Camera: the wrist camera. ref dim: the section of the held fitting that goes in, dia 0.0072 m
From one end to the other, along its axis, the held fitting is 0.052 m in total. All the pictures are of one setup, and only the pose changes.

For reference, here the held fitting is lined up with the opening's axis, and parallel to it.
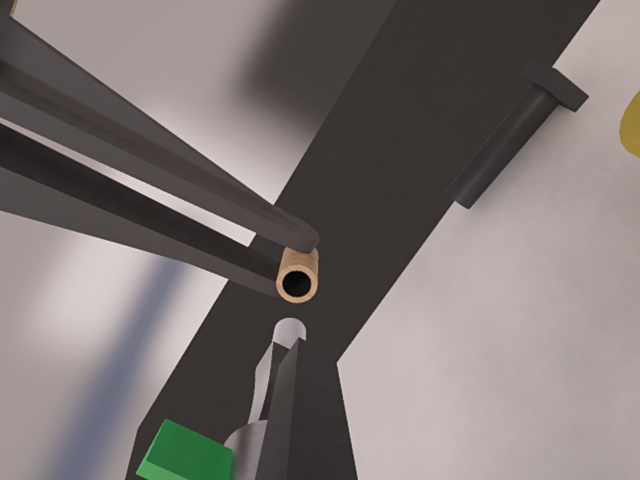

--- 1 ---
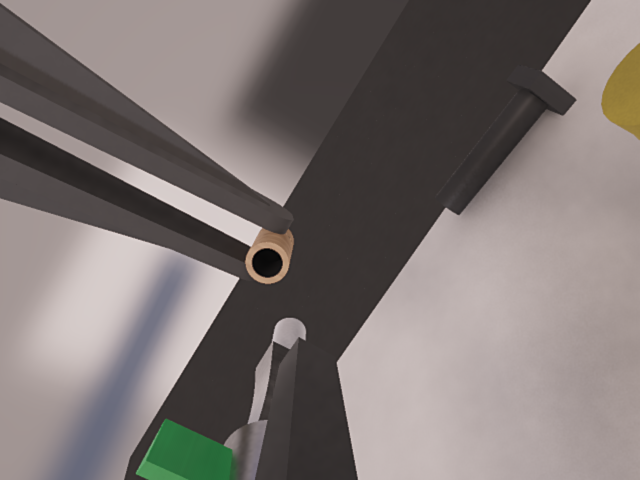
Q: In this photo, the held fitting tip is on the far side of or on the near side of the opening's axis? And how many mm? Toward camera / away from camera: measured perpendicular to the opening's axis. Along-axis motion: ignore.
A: far side, 7.3 mm

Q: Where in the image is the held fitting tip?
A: (290, 331)

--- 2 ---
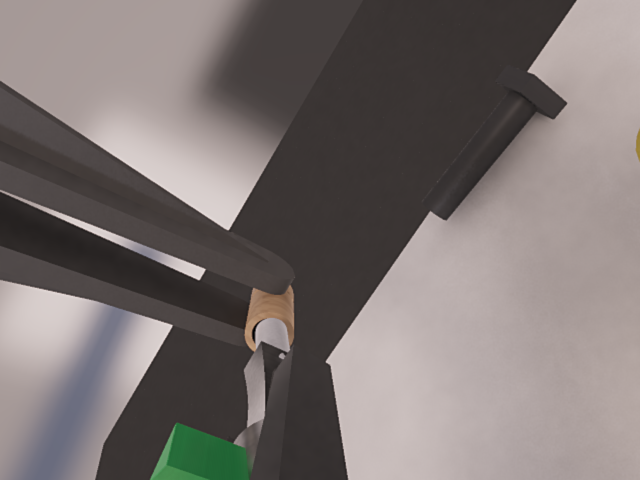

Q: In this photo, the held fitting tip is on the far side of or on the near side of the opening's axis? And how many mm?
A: near side, 2.4 mm

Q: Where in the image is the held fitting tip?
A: (271, 331)

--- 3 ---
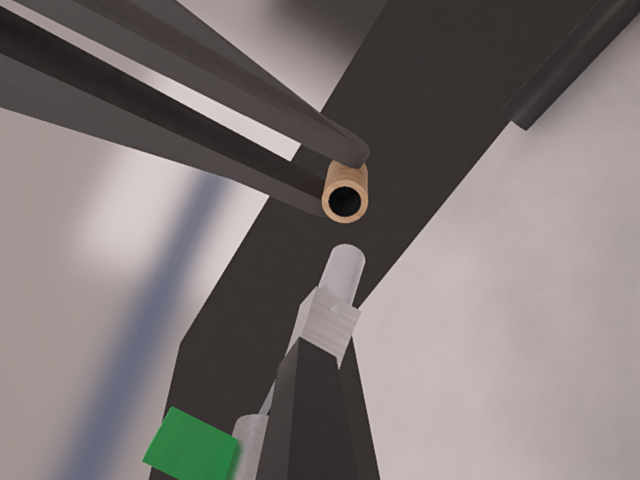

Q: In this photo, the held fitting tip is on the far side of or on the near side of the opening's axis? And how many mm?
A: far side, 1.9 mm

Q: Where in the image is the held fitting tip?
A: (348, 256)
